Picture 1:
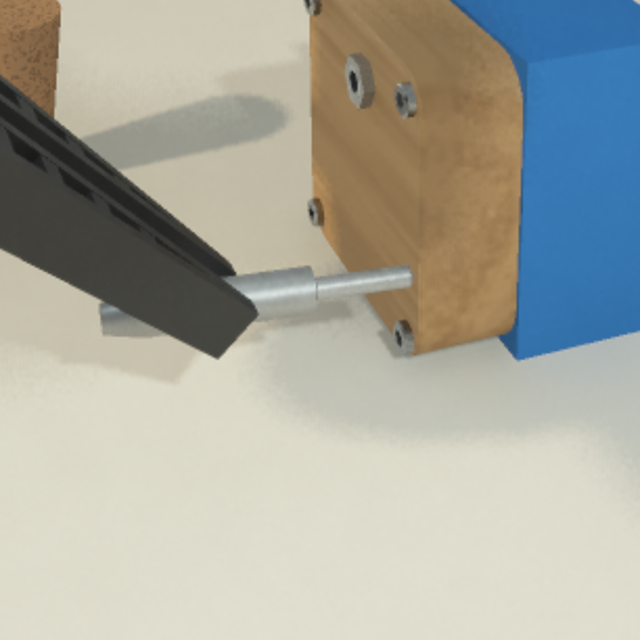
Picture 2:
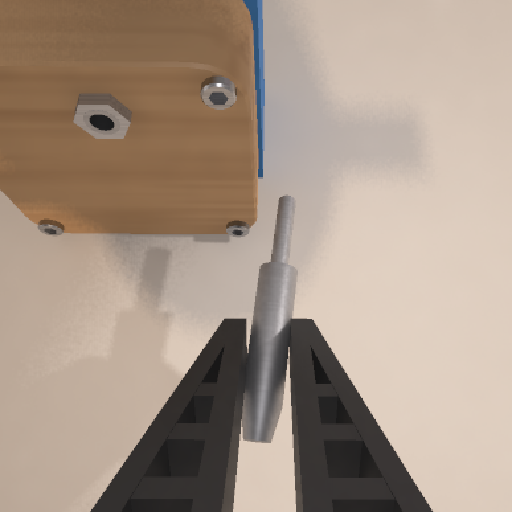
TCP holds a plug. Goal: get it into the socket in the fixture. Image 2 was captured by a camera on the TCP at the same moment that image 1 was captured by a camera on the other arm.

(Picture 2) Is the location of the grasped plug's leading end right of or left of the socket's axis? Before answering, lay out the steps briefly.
Tip at (287, 198), socket at (102, 122)
Gap along the axis ≈ 2.5 mm
Pushed straight in, it lands at (287, 189)
Its miss has a component of 187.5 px right
Scale that way ≈ 4.85 px/mm
Offset = 187.5 / 4.85 = 38.7 mm
Answer: Right
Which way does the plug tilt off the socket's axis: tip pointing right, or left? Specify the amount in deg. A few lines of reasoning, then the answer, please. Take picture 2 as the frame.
Tip at (287, 198)
50 mm back along its center line: (259, 418)
If it were straight, that would be at (288, 420)
The difference has a component of 28.0 px left
At about 5.02 px/mm, that's 28.0 / 5.02 = 5.6 mm
Its back end leans asin(5.6 / 50) = 6° that way, so its tip points right
Answer: Right, 6°
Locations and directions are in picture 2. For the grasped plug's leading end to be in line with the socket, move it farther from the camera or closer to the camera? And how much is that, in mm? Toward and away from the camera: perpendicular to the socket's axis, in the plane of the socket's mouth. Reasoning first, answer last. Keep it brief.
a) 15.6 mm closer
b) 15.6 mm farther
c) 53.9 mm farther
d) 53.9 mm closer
Picture 2: tip at (287, 198), socket at (102, 122)
Picture 1: tip at (411, 275), socket at (353, 81)
Let g be the gap along the axis, d the offset away from picture 2's camera, and s the offset to the right in picture 2
s ≈ 38.7 mm
In picture 2 it looks 5.8 mm out along the axis: 0.79 g + 0.59 d - 0.14 s = 5.8
In picture 1 it looks 35.5 mm across the axis (down is positive): 0.81 d + 0.59 s = 35.5
Solving: g = 2.5 mm, d = 15.6 mm
Answer: a
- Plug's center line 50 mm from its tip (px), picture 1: (127, 315)
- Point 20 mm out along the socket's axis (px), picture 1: (254, 98)
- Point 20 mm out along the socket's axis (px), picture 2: (88, 216)
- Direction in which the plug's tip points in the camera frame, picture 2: [0.12, -0.94, 0.32]
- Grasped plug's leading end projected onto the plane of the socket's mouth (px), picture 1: (424, 272)
